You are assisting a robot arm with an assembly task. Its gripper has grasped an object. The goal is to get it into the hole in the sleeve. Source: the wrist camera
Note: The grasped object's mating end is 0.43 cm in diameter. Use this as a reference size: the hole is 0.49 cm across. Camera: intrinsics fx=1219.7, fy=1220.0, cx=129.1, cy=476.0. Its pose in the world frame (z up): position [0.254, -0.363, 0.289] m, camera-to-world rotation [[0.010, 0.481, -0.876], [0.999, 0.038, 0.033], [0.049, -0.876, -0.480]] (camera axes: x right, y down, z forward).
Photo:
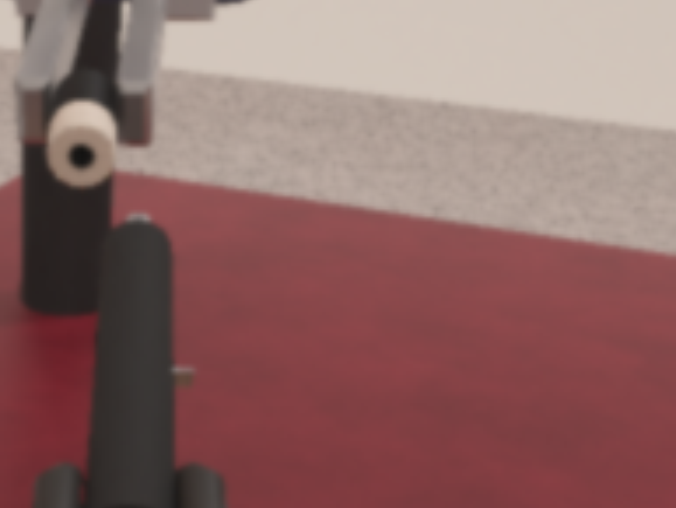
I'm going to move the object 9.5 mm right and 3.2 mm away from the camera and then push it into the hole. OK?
No. That move goes the wrong way. Swing the object's back end 2° away from the camera, pivoting on its tip. Shift the object 9.5 mm left and 3.2 mm away from the camera. Then push it straight in.
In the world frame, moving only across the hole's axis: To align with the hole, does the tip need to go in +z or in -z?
-z
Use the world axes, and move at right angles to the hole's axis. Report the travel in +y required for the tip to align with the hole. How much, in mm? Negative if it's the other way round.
-9.5
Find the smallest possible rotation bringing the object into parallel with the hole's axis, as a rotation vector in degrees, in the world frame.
[0, 2, 1]
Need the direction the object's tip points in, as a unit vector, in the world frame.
[-0.98, 0.02, 0.17]
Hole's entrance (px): (81, 156)
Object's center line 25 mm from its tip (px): (135, 309)
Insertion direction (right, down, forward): [0.00, -0.65, 0.76]
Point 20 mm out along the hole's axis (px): (77, 213)
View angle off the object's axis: 27°
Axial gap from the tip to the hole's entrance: 28.8 mm
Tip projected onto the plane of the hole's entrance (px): (137, 141)
